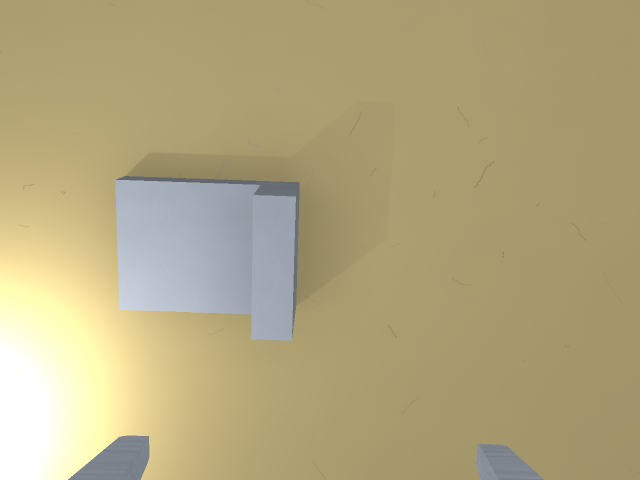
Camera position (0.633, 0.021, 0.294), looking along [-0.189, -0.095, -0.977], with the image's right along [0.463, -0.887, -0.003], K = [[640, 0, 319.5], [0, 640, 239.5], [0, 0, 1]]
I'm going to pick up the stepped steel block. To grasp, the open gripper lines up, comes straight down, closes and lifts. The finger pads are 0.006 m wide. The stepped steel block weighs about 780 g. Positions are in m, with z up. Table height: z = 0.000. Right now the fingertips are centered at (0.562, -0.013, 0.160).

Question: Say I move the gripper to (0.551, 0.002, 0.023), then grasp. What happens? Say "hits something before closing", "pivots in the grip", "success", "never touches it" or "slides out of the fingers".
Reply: success
